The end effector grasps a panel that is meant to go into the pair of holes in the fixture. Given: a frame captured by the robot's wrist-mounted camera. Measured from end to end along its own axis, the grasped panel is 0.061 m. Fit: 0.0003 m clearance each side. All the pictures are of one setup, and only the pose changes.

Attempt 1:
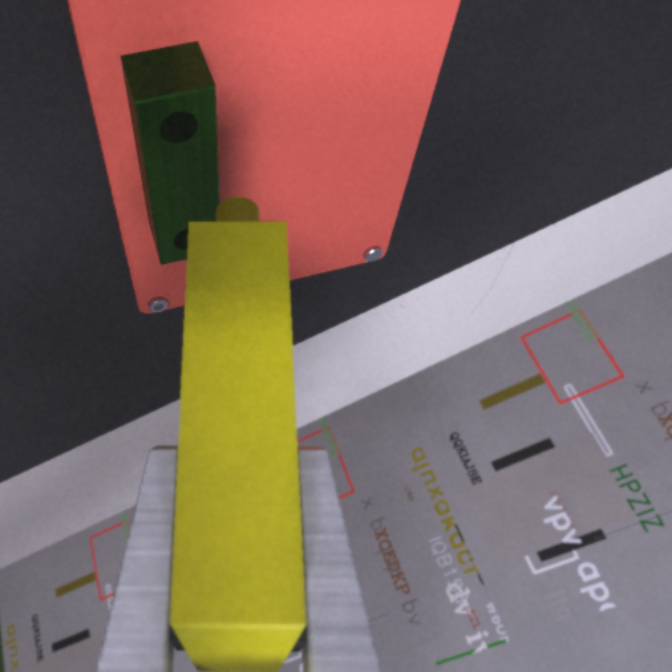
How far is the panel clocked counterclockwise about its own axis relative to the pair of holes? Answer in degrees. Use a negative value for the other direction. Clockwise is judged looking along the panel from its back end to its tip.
0.0
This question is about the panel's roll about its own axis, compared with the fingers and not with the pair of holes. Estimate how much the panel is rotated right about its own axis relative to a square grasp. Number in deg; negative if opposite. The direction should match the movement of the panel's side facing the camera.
0.0

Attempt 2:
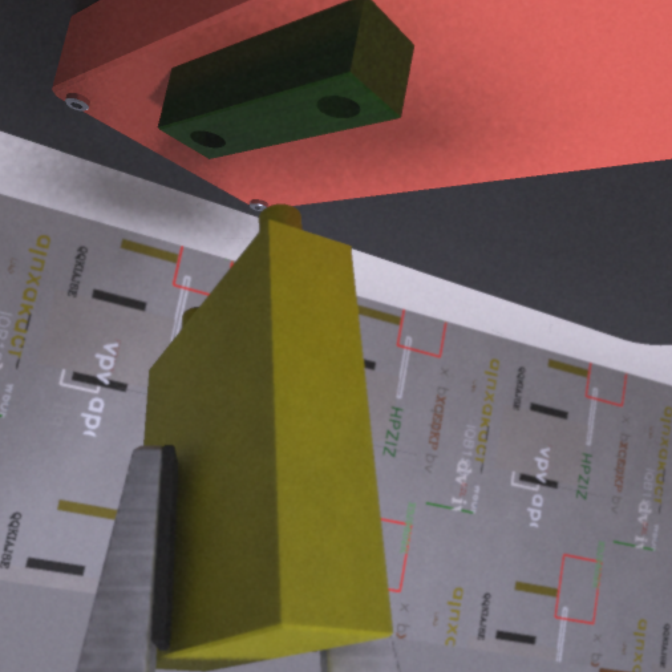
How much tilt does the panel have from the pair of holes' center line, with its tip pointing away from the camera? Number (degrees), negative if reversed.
23.5
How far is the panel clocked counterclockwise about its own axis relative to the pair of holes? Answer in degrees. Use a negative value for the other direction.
22.2
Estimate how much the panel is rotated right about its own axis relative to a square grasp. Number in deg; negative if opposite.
26.0

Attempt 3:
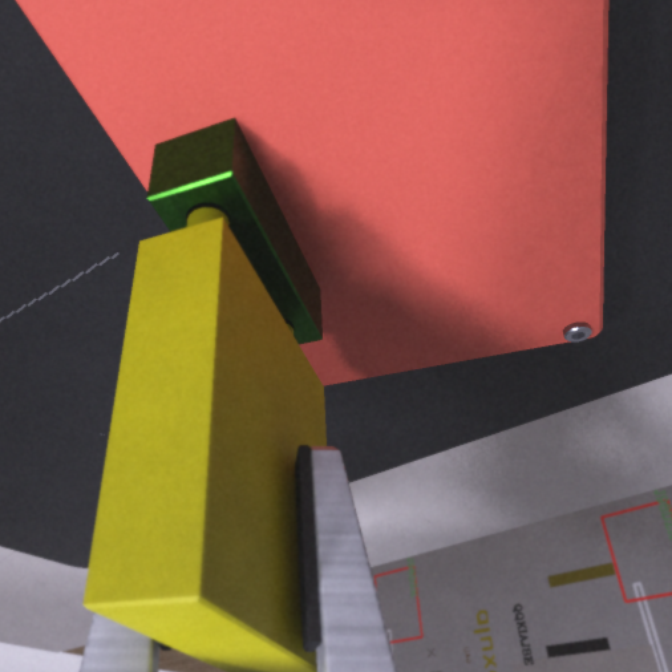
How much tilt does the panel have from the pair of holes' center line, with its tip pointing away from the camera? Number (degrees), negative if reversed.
0.0
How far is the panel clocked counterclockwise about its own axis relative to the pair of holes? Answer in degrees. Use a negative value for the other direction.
0.0
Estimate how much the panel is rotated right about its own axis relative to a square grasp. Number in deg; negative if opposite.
-22.6

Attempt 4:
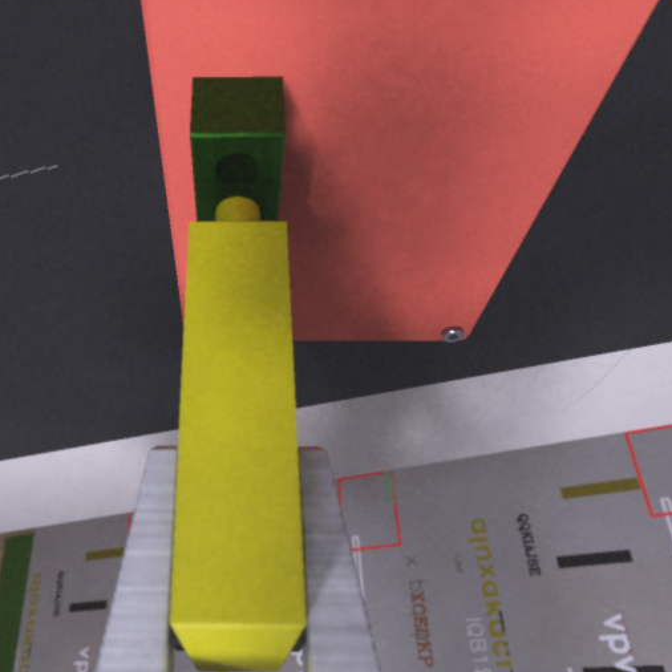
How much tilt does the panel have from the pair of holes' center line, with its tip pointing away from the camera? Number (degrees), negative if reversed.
0.0
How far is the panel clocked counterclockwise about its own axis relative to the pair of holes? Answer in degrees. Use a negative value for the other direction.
0.0
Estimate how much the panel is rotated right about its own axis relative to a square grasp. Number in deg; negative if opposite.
0.0

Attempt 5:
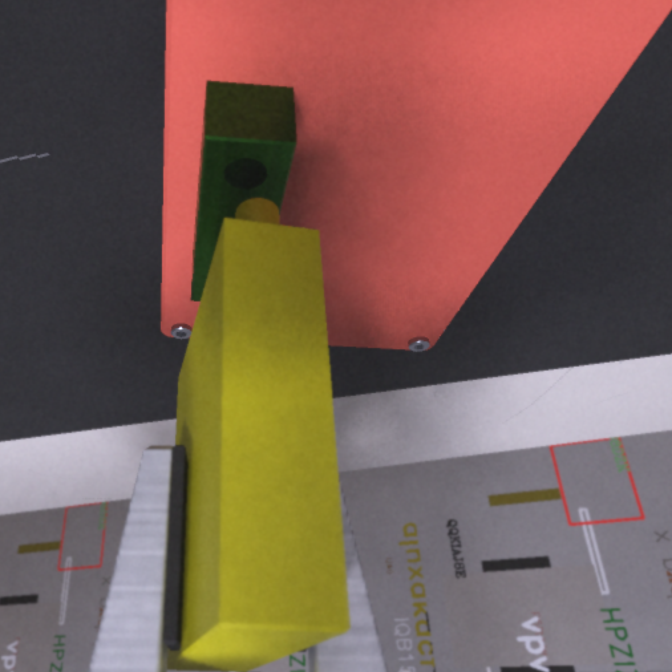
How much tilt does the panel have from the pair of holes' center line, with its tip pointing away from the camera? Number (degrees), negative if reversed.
0.0
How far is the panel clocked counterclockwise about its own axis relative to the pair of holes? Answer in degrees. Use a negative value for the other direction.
-5.6
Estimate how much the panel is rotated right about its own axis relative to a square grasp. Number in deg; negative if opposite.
11.7

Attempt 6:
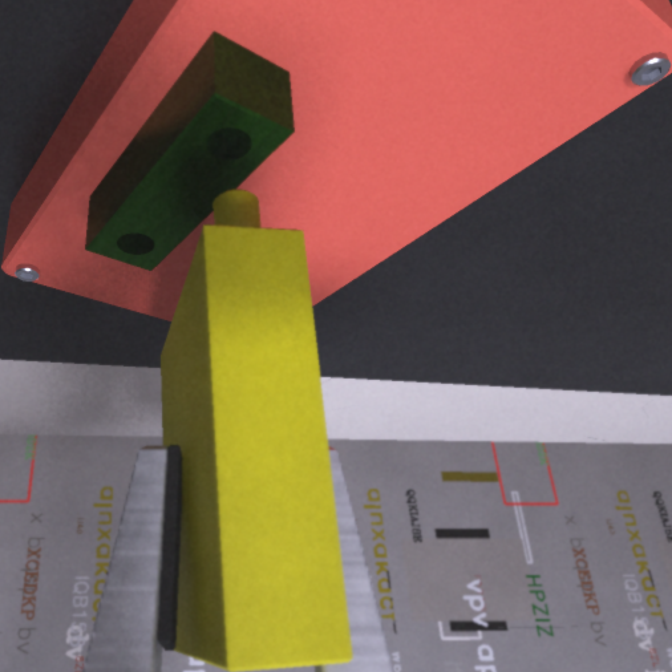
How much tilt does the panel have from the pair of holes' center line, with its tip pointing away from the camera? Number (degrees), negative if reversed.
-5.4
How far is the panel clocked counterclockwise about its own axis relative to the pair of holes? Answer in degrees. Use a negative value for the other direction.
22.2
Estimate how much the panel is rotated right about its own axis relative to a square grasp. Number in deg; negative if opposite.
12.6

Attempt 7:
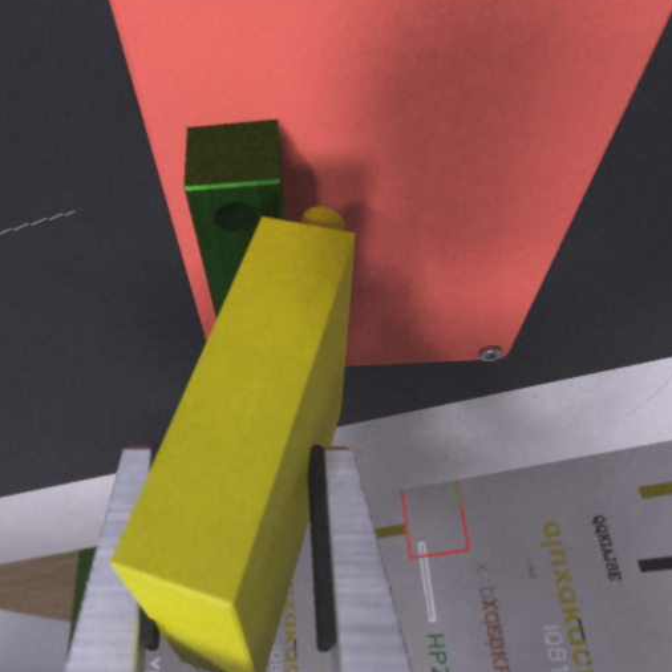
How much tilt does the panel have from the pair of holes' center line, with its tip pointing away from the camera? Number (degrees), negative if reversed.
5.1
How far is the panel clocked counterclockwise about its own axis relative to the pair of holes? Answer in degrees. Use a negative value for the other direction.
-0.4
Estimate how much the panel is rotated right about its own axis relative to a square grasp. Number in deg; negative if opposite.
-5.0

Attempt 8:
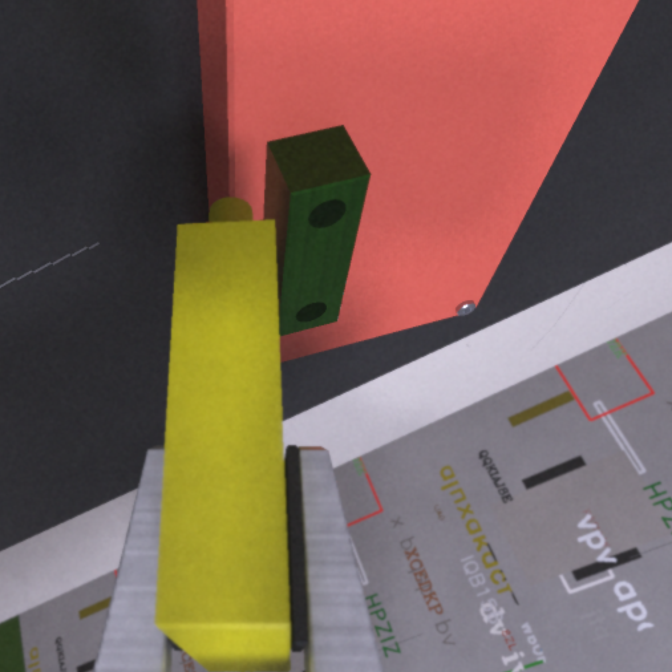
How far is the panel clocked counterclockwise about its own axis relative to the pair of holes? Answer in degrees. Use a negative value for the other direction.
3.9
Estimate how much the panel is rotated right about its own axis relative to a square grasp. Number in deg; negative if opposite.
-3.9
